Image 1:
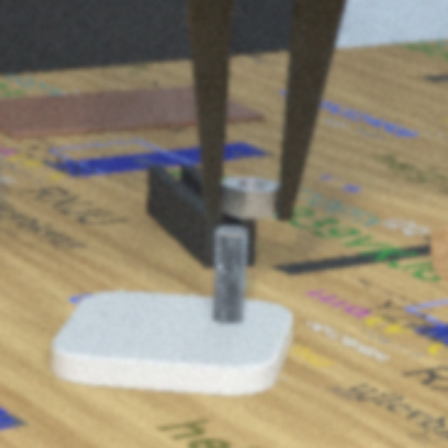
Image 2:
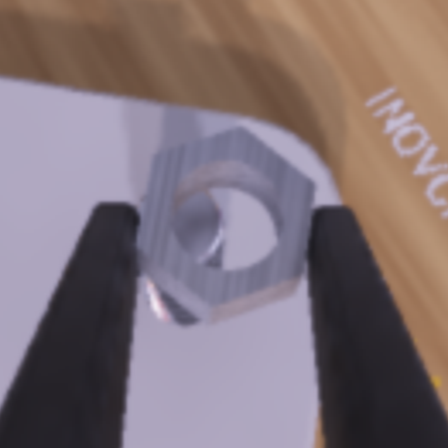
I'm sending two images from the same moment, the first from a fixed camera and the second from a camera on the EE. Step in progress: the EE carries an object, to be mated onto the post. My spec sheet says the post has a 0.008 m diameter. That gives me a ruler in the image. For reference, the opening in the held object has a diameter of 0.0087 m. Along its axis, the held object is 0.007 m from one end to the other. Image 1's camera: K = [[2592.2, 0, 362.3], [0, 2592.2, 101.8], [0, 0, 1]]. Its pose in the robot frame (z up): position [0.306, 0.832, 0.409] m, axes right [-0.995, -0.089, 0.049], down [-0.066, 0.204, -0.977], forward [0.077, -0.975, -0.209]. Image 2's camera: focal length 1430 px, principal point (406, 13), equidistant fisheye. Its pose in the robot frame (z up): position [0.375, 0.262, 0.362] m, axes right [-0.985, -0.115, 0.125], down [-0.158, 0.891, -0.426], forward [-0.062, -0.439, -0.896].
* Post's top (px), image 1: (231, 229)
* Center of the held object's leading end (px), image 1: (248, 211)
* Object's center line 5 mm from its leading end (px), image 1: (250, 191)
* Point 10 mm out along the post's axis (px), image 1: (233, 190)
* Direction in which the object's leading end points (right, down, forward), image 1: [-0.10, 0.97, 0.21]
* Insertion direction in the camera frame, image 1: [-0.05, 0.98, 0.21]
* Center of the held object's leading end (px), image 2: (222, 239)
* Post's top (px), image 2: (177, 222)
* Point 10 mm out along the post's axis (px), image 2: (174, 185)
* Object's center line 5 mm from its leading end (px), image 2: (225, 221)
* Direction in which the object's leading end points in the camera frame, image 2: [-0.17, 0.42, 0.89]
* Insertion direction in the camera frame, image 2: [-0.12, 0.43, 0.90]
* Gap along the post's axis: 5.6 mm
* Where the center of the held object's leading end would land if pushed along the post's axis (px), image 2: (222, 257)
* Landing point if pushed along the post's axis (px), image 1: (247, 233)

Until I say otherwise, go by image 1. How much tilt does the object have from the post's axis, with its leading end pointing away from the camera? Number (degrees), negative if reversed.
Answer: 0

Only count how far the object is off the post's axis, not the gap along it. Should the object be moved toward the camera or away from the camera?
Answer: away from the camera

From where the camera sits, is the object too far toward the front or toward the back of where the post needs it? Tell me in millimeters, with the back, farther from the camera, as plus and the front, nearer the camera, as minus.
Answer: -2.9 mm

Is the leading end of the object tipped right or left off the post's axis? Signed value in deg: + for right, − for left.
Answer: -3
